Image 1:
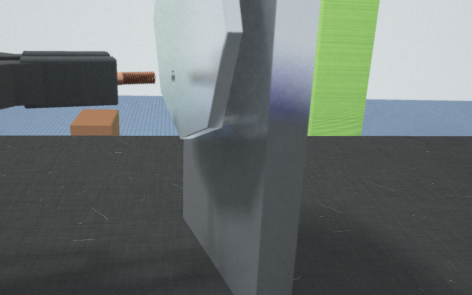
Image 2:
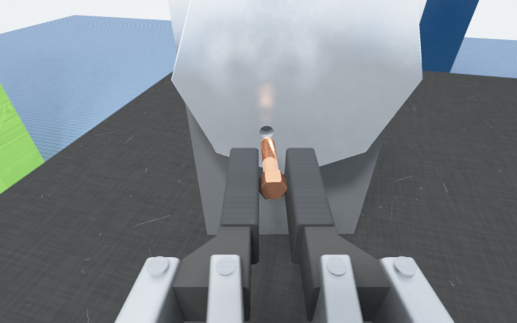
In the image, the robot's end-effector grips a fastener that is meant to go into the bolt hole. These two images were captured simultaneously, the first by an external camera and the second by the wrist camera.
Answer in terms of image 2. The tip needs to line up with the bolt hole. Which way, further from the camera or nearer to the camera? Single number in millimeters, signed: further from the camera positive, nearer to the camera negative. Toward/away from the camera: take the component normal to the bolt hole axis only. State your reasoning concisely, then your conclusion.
Image 2: tip at x=267, y=142, bolt hole at x=266, y=132
Image 1: tip at x=154, y=77, bolt hole at x=173, y=77
Let g be the gap along the axis, d the offset away from image 2's camera, and s the offset to the right in image 2
s ≈ 0.1 mm
In image 2 it looks 4.6 mm out along the axis: 0.52 g + 0.85 d = 4.6
In image 1 it looks 8.6 mm out along the axis: 0.96 g + 0.02 d - 0.26 s = 8.6
Solving: g = 9.0 mm, d = -0.1 mm
Answer: 0.1
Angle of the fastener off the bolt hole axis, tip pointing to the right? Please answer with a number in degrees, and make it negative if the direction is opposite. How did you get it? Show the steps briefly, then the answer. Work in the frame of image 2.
Tip at x=267, y=142
30 mm back along its center line: x=273, y=190
If it were straight, that would be at x=270, y=190
The difference has a component of 2.7 px to the right
At about 2.87 px/mm, that's 2.7 / 2.87 = 0.9 mm
Its back end leans asin(0.9 / 30) = 2° that way, so its tip points to the left
Answer: -2
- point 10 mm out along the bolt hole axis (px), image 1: x=151, y=77
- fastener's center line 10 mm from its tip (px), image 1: x=132, y=78
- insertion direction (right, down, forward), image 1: [0.92, -0.08, 0.39]
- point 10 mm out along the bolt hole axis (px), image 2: x=267, y=144
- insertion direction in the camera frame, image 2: [-0.01, -0.60, 0.80]
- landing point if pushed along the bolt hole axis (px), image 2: x=266, y=131
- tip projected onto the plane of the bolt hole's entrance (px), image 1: x=173, y=77
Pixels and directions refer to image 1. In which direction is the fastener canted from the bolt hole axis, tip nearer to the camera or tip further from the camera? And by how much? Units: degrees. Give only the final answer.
further, 2°
